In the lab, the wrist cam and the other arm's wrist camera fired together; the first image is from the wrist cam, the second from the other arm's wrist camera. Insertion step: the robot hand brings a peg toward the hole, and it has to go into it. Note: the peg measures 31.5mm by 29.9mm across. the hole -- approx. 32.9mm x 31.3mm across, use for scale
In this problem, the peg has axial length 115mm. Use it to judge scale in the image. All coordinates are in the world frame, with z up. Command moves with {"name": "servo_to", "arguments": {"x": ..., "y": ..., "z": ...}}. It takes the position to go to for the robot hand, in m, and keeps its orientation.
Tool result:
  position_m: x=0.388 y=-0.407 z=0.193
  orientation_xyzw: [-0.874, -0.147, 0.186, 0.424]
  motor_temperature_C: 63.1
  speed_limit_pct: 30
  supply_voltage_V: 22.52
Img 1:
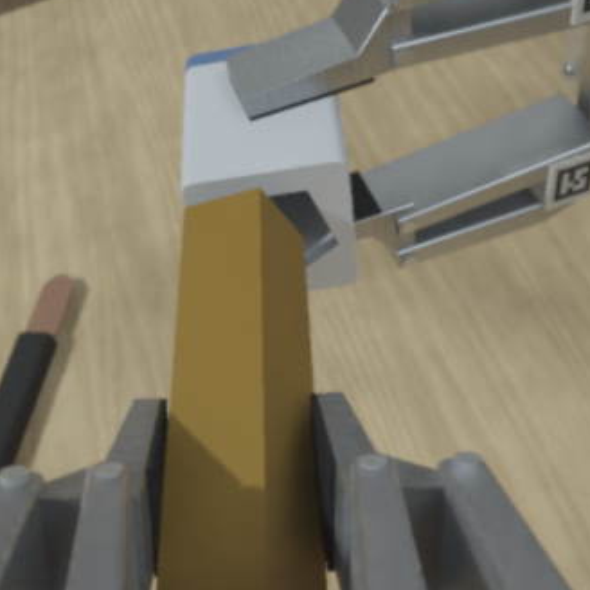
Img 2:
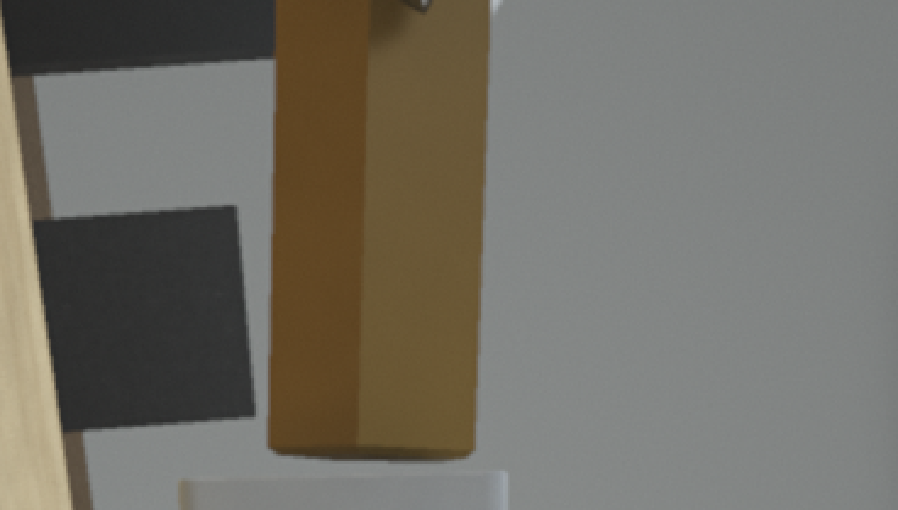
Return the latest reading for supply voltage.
22.52 V

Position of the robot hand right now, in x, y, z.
x=0.388 y=-0.407 z=0.193
